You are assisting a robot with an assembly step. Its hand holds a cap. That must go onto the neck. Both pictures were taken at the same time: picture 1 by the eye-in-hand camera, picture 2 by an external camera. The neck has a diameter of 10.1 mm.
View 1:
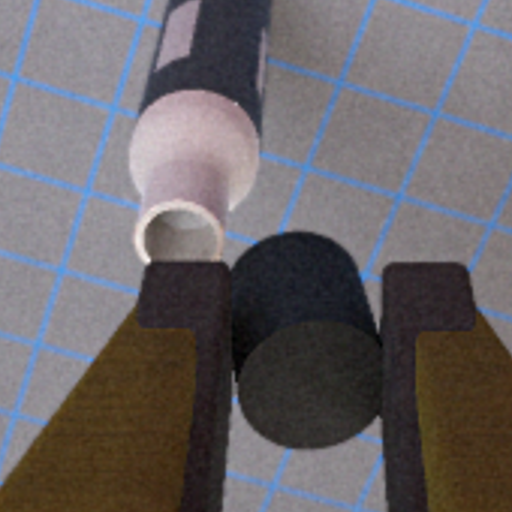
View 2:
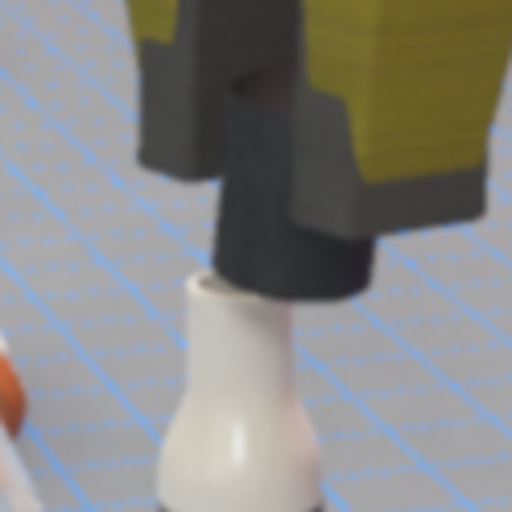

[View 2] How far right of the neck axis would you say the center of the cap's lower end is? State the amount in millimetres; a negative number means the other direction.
4.8
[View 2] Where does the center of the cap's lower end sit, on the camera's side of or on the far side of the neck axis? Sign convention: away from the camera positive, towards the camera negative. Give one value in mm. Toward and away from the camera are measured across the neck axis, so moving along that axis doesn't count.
-12.1
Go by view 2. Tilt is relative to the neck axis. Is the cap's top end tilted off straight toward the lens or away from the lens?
Toward the lens, 4.7 degrees.
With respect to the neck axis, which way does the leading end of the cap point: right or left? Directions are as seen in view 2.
Left
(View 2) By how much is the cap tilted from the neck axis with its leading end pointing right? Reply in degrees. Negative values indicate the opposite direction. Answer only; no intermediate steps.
-6.7
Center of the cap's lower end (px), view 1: (293, 290)
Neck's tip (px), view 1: (179, 241)
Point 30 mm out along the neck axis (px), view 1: (148, 420)
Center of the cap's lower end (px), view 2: (291, 274)
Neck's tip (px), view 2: (240, 282)
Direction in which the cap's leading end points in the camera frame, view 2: [-0.14, 0.94, 0.32]
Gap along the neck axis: 4.4 mm
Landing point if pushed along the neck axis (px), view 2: (291, 319)
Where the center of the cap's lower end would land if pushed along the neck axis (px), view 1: (293, 267)
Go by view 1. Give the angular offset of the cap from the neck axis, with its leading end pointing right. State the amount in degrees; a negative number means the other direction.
-7.5
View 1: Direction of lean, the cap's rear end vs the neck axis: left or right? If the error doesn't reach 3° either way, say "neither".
Right
